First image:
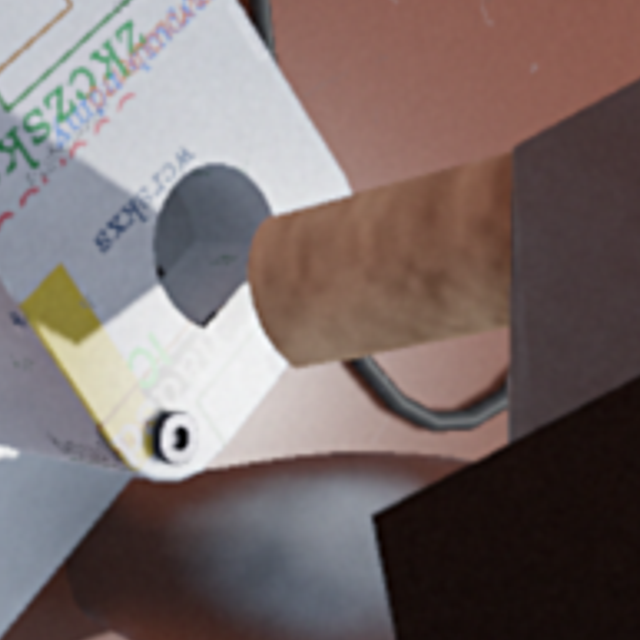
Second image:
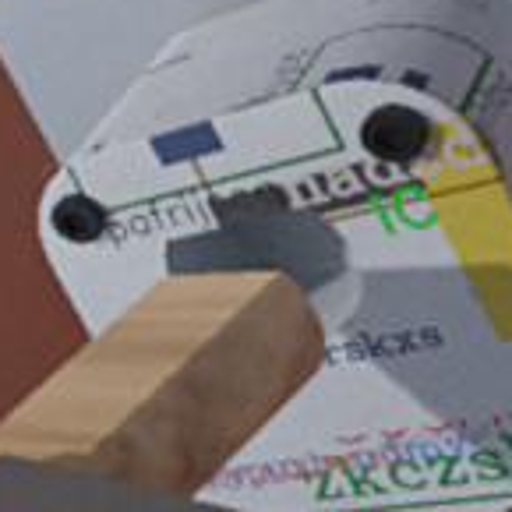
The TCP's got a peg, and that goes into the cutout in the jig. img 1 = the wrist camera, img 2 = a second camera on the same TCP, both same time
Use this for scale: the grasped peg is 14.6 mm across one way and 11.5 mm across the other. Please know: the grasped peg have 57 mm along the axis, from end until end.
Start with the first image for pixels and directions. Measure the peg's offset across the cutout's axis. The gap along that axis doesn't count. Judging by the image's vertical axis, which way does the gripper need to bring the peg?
Up
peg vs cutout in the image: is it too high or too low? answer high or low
low
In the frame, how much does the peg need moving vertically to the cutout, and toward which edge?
4.2 mm, toward the top edge
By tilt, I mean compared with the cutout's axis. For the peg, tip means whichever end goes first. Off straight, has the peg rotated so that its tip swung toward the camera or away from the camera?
Toward the camera
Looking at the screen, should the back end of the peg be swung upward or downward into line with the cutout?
downward
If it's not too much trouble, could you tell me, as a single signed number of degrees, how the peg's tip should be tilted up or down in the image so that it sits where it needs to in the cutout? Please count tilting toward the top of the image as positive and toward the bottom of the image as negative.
+11.9°
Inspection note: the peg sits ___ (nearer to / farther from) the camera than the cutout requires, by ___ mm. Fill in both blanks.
Nearer to, 1.2 mm
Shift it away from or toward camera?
Away
